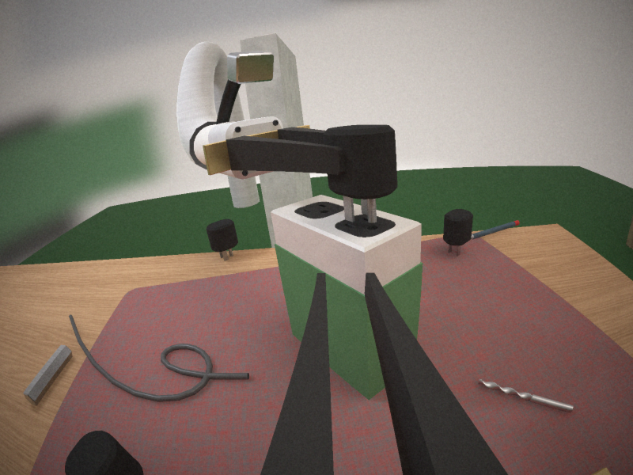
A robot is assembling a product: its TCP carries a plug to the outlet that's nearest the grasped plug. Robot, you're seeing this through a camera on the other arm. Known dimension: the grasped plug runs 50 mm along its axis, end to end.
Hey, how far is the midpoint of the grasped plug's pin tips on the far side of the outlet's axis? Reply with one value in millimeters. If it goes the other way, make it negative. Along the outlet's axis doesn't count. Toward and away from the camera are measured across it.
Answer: -0.1
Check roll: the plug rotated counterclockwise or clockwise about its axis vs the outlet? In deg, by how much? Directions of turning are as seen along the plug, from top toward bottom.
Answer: 0°
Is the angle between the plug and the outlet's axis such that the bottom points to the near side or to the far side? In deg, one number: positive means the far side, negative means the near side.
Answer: 0
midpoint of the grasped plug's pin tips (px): (364, 219)
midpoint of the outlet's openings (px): (364, 224)
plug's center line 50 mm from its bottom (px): (357, 127)
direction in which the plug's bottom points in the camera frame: [0.11, 0.91, 0.40]
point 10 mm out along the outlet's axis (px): (363, 207)
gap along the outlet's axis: 2.9 mm
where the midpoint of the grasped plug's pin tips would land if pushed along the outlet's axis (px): (365, 224)
